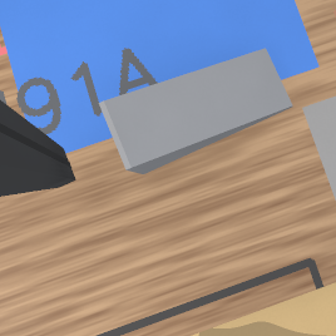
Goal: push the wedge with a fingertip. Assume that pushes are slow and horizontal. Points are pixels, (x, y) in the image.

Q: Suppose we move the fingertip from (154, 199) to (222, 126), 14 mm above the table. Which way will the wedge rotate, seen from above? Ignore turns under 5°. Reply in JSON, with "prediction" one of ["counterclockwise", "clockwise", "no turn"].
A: {"prediction": "counterclockwise"}
